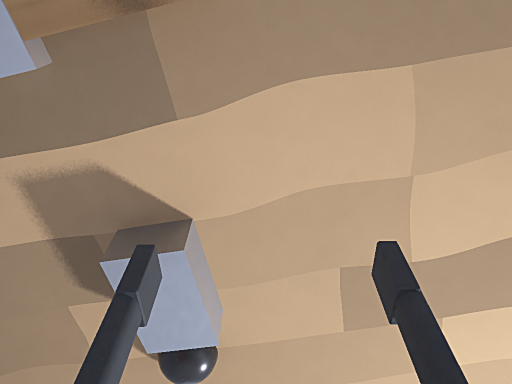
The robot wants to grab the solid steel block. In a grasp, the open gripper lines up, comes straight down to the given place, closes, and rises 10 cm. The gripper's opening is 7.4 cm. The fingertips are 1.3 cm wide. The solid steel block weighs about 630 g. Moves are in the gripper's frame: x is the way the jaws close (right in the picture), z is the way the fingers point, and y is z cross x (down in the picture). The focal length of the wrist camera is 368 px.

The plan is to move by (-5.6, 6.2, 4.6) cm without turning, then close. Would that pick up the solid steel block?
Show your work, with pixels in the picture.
Open fingertips: (96, 293) and (232, 291)
Their height above the table: 1.9 cm
Way in: clear.
The fingers overlap it by 0.8 cm from their tips.
Width at the pads: 4.4 cm
Once gripped, the pads press on it about 10° from head-on.
Weight: about 630 g
Center of mass: (169, 288), 0.3 cm horizontally from the middle of where it's gripped
The pads can hold that.
Answer: Yes.
